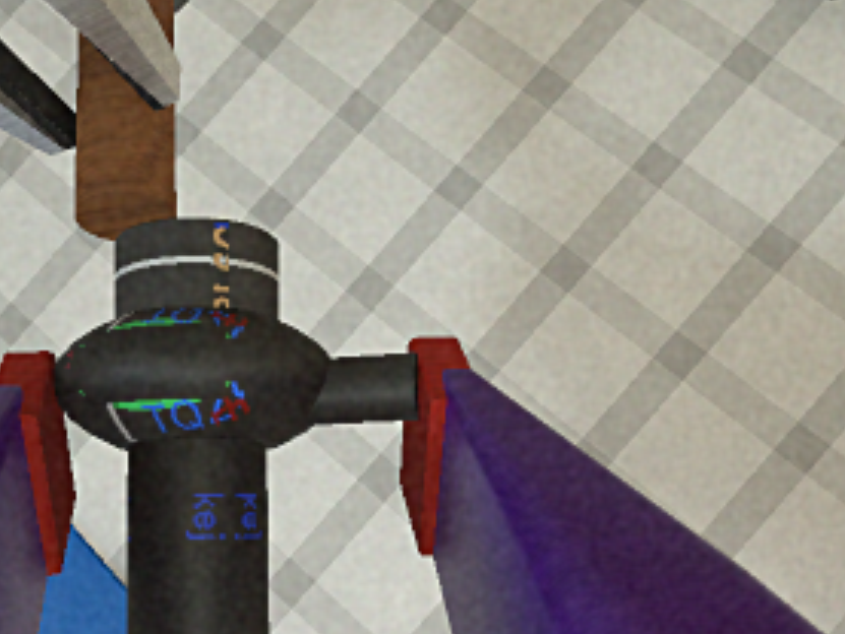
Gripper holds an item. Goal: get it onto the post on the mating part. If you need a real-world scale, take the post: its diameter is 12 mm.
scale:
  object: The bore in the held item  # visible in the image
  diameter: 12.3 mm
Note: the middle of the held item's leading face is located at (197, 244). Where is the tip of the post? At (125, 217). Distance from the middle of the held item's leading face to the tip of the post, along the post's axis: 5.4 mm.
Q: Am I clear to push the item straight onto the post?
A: No. Swing the item's back end 10.6 deg to the near side, pivoting on its leading end. Move the item 8.3 mm left and 3.8 mm to the far side. Then guide it straight on.

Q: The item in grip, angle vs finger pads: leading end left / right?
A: right

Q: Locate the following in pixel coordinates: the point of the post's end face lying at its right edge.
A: (176, 218)

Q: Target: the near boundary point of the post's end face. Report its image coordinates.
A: (123, 190)

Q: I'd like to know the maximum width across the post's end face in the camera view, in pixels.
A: 102

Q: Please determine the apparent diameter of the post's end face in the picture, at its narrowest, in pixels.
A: 51

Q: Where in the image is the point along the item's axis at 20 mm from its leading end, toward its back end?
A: (197, 416)

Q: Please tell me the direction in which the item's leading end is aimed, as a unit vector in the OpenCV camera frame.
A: [-0.02, -0.99, 0.14]

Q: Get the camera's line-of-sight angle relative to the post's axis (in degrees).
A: 60.2

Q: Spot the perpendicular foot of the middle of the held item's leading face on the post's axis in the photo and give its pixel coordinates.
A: (125, 258)

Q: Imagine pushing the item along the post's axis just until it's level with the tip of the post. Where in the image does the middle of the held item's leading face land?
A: (196, 202)

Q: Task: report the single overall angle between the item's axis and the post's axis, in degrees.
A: 10.6
